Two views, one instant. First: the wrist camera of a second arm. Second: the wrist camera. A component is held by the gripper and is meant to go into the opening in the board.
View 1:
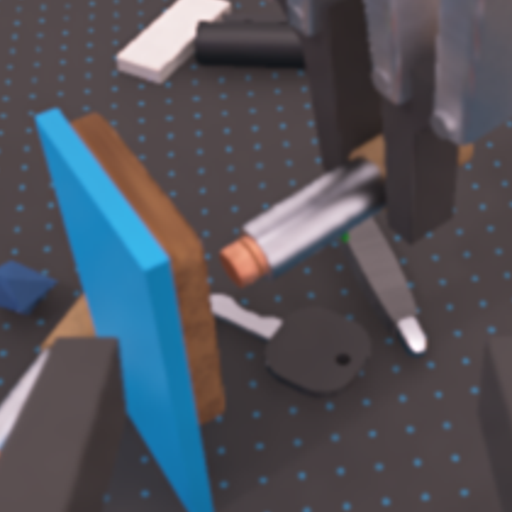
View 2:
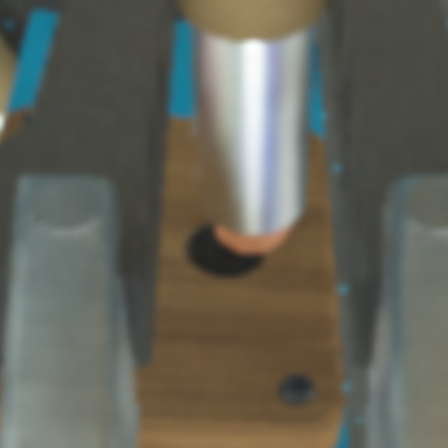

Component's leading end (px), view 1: [230, 270]
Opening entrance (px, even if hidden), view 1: [185, 297]
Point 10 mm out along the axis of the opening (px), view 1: [228, 276]
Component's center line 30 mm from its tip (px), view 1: [349, 195]
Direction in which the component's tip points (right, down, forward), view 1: [-0.80, 0.51, -0.31]
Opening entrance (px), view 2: [225, 249]
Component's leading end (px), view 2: [252, 226]
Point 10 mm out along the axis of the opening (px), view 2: [229, 192]
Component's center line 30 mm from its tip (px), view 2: [252, 39]
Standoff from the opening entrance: 9.3 mm
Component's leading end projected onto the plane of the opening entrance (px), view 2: [247, 278]
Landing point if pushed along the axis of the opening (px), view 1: [189, 289]
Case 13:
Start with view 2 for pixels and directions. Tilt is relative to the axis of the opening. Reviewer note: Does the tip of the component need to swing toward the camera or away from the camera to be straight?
The tip needs to swing 6° toward the camera.
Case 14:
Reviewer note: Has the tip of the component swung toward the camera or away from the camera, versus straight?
The tip has swung 6° away from the camera.
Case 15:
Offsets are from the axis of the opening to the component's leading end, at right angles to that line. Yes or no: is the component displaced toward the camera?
Yes
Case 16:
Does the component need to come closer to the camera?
No.
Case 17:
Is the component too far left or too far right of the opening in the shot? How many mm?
Right, 3.0 mm
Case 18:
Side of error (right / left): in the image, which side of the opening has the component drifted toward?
Right
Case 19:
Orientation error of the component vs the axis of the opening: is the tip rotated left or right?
Right
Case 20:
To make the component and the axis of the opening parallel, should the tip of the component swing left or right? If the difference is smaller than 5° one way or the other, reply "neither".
neither
